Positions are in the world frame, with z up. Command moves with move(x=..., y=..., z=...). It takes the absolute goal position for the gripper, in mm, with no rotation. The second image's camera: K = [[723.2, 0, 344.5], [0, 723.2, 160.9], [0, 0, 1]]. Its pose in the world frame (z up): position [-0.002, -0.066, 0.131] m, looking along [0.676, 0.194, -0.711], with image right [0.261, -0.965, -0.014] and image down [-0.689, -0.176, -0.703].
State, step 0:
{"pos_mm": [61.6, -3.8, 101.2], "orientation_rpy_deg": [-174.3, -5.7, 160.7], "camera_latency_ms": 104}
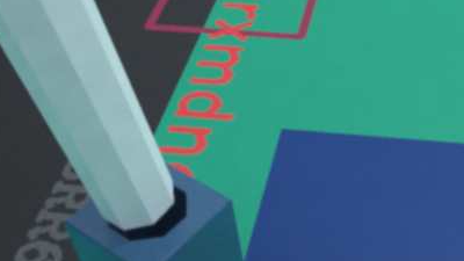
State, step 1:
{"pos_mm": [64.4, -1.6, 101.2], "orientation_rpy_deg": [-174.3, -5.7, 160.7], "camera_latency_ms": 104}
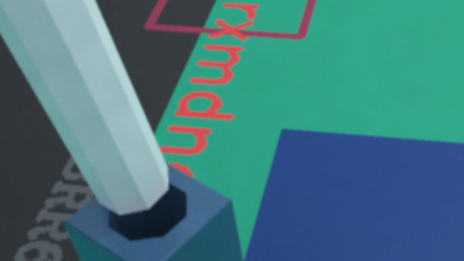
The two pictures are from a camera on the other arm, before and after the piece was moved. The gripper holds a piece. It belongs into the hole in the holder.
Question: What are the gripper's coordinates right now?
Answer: [64.4, -1.6, 101.2]
